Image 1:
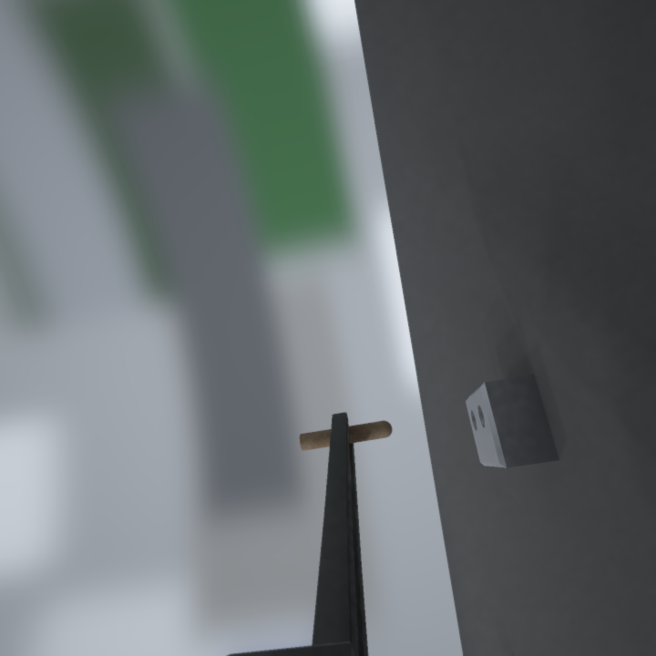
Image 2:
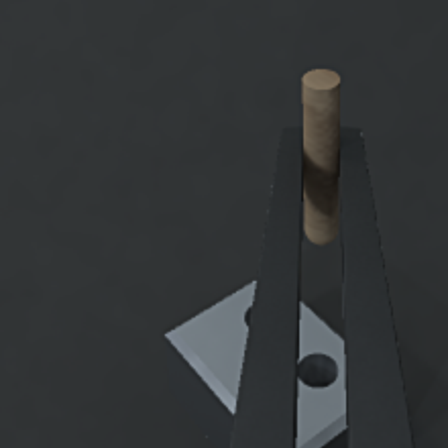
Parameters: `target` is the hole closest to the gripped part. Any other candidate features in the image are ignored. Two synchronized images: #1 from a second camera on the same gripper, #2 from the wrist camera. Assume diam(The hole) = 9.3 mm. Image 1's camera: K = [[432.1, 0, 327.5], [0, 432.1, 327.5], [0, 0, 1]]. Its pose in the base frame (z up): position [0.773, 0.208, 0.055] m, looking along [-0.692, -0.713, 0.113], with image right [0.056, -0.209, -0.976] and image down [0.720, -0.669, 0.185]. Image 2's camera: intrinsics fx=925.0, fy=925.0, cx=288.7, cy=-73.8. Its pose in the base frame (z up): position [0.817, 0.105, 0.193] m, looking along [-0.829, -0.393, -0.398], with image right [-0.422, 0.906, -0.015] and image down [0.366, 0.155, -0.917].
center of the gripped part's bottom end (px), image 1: (392, 427)
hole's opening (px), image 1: (481, 416)
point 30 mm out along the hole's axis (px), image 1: (408, 427)
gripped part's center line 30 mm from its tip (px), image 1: (322, 439)
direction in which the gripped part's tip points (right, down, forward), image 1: [0.98, -0.18, -0.11]
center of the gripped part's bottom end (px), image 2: (321, 240)
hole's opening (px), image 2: (317, 370)
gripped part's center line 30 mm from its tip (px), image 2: (321, 119)
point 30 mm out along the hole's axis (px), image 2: (317, 266)
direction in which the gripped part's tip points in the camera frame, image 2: [0.02, 0.92, 0.40]
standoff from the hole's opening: 36.5 mm
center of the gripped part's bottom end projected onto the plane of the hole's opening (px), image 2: (321, 368)
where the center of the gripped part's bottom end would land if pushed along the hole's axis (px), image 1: (480, 413)
